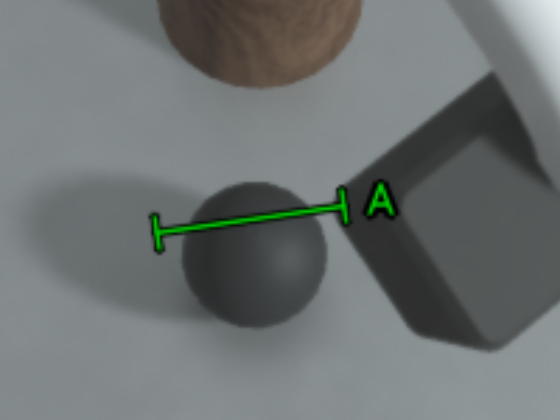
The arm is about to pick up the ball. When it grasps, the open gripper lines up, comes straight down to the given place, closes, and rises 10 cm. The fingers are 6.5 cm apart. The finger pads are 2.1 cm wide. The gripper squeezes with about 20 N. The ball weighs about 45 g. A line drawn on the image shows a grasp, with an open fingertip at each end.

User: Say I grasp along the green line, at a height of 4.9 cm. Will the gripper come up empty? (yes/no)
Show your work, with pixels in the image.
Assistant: Open fingertips: [156, 232] and [343, 206]
Way in: clear.
The fingers overlap it by 0.3 cm from their tips.
They meet a corner or a slope.
That's too steep for friction to hold.
Answer: yes
